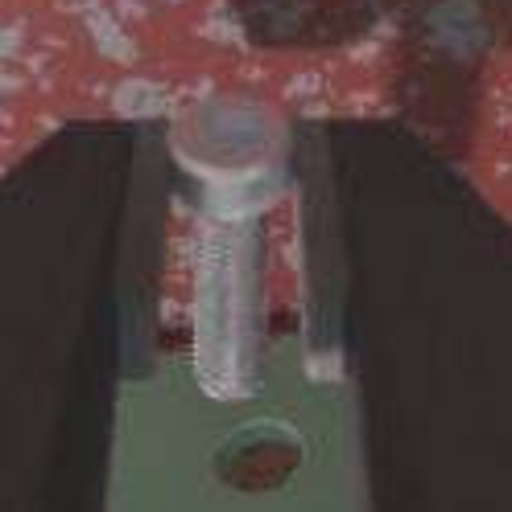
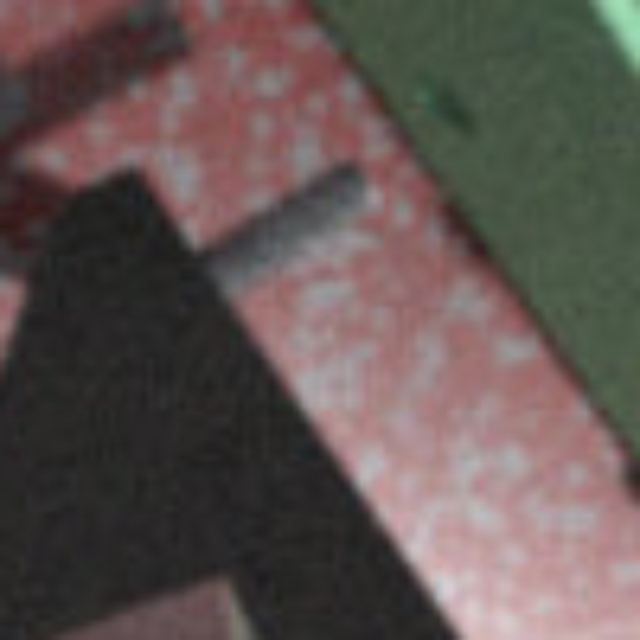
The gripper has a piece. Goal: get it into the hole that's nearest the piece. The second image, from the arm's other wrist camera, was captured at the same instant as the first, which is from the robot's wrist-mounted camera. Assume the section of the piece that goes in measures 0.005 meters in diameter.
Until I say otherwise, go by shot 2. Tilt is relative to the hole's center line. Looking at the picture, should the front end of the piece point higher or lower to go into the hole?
higher
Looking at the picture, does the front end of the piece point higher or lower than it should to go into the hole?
lower
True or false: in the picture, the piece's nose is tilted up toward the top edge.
False
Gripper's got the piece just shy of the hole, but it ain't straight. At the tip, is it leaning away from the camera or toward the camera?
Away
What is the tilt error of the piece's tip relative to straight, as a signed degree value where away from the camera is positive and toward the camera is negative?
+6.7°
